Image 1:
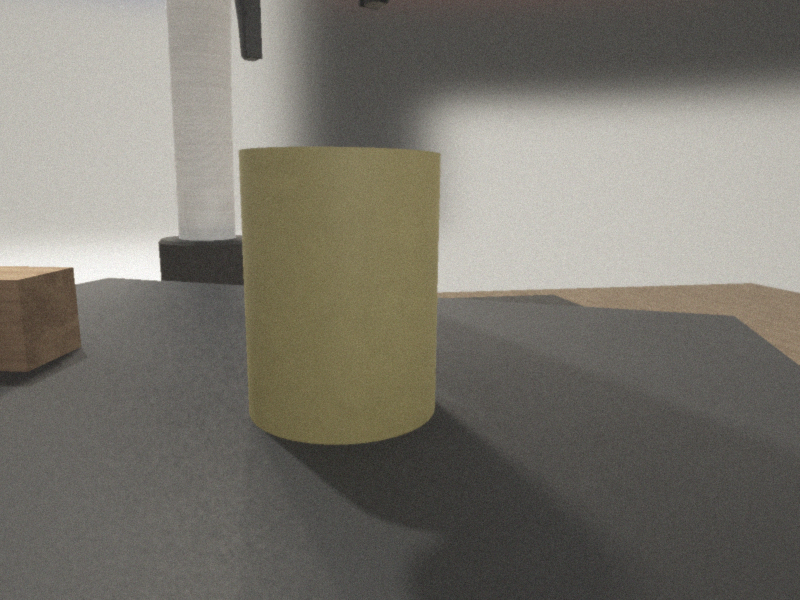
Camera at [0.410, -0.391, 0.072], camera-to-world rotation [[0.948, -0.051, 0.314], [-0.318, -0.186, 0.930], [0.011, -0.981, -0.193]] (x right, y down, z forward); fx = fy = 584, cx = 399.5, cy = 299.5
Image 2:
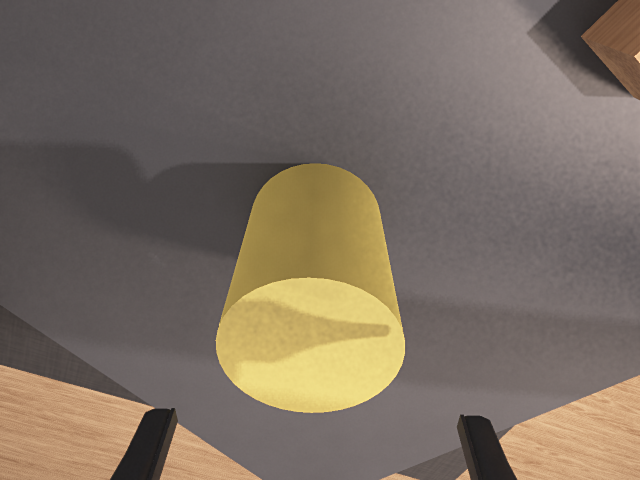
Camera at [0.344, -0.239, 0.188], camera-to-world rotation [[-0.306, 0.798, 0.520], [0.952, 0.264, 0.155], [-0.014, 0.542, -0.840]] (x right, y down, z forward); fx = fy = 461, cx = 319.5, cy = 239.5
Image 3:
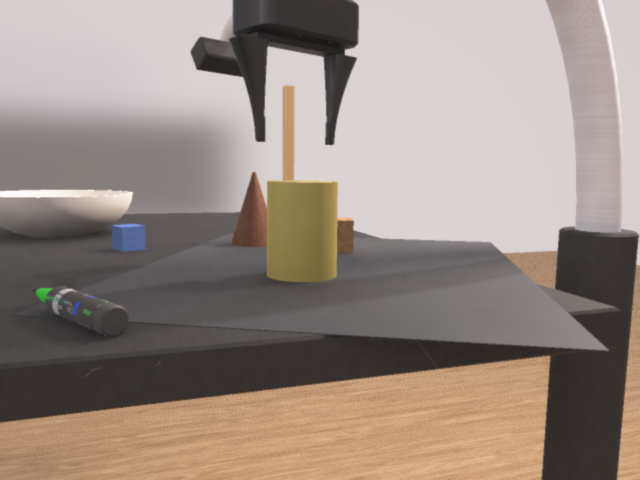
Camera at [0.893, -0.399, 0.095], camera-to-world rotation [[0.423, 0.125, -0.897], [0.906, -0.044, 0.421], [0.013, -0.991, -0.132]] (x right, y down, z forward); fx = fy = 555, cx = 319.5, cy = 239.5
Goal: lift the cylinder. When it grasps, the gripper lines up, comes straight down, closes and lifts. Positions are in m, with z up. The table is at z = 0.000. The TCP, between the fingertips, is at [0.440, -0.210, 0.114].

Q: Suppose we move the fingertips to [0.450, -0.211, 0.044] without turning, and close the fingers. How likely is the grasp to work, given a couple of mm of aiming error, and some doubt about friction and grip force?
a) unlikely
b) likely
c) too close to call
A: b
